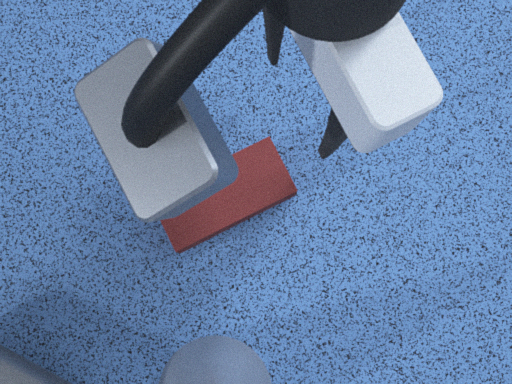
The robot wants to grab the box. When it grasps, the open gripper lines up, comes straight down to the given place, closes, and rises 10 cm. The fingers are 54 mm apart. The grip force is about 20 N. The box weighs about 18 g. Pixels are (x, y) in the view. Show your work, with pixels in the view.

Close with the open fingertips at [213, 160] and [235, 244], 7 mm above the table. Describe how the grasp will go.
Way in: clear.
The fingers overlap it by 17 mm from their tips.
Width at the pads: 37 mm
Once gripped, the pads press on it about 10° from head-on.
Weight: about 18 g
Center of mass: [224, 195], 2 mm horizontally from the middle of where it's gripped
The pads can hold that.
Answer: It's held firmly, and lifts cleanly.
